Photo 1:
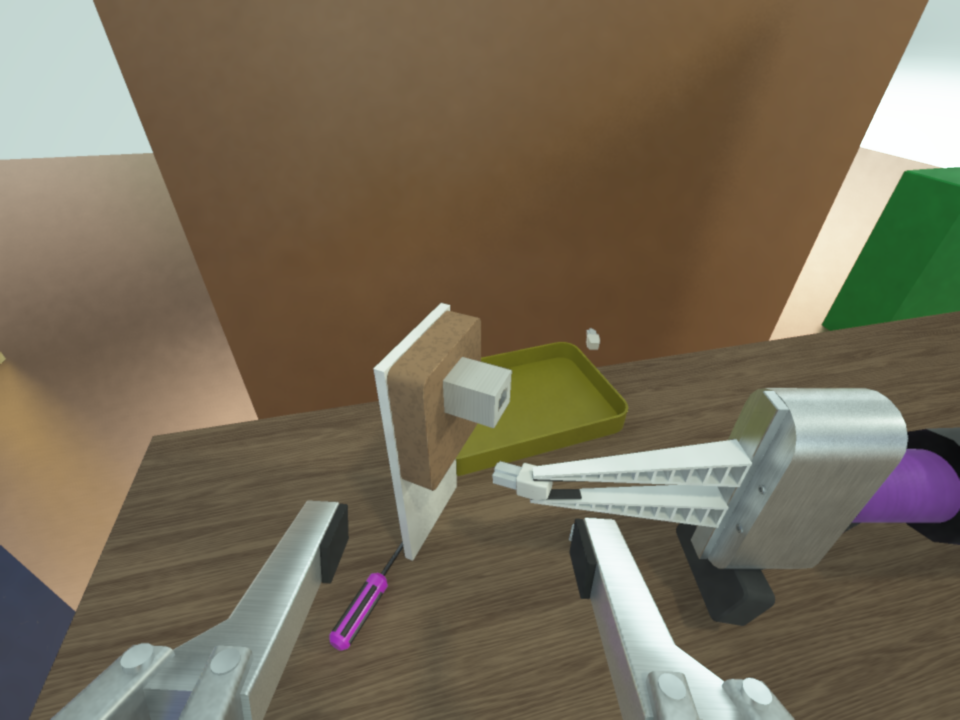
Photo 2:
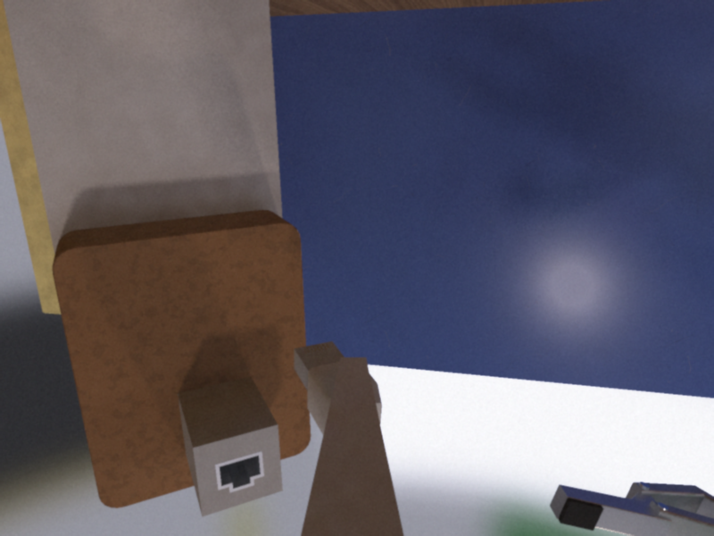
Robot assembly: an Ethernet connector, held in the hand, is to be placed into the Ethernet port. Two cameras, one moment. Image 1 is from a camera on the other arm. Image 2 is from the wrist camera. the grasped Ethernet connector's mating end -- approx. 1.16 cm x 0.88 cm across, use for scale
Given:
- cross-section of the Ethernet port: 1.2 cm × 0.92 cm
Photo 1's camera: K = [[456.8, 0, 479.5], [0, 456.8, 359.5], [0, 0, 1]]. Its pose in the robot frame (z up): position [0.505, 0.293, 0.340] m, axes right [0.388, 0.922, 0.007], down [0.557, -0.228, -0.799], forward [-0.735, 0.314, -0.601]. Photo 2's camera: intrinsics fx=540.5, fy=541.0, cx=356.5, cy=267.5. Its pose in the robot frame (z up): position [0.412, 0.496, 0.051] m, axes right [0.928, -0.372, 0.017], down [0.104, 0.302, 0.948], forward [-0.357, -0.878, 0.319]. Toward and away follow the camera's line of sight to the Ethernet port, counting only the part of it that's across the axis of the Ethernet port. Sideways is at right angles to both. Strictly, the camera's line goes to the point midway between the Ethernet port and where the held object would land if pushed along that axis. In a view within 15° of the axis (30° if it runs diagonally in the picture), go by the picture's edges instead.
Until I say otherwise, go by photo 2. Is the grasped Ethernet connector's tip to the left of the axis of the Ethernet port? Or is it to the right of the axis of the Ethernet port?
Right
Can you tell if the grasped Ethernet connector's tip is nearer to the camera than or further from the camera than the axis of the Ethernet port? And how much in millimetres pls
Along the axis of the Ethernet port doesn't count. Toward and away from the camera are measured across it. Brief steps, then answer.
Photo 2: tip at (312, 354), Ethernet port at (240, 470)
Photo 1: tip at (496, 472), Ethernet port at (502, 399)
Let g be the gap along the axis, d the offset away from photo 2's camera, and s the offset to the right in photo 2
s ≈ 34.4 mm
In photo 2 it looks -20.3 mm out along the axis: 0.63 g + 0.77 d - 0.12 s = -20.3
In photo 1 it looks 8.5 mm out along the axis: 0.97 g - 0.23 d - 0.11 s = 8.5
Solving: g = 6.4 mm, d = -26.3 mm
So: 26.3 mm nearer
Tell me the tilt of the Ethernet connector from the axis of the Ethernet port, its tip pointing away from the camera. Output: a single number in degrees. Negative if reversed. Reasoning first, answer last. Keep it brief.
If it were straight, the Ethernet connector would be seen about 33° from end-on
It's seen about 38° from end-on
Its tail end leans 38 - 33 = 5° further from the camera, so its tip points nearer to the camera
So: -5
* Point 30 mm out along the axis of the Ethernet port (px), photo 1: (552, 413)
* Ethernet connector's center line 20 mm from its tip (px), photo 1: (528, 480)
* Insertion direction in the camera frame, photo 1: [-0.91, -0.25, 0.32]
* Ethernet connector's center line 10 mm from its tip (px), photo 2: (325, 373)
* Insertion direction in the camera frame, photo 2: [-0.42, -0.28, 0.86]
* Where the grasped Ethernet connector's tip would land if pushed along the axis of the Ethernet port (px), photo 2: (305, 345)
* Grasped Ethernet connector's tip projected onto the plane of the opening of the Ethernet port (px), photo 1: (486, 468)
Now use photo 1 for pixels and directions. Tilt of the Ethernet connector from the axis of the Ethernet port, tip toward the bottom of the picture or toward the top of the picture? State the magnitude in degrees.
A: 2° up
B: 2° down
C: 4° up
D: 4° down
D
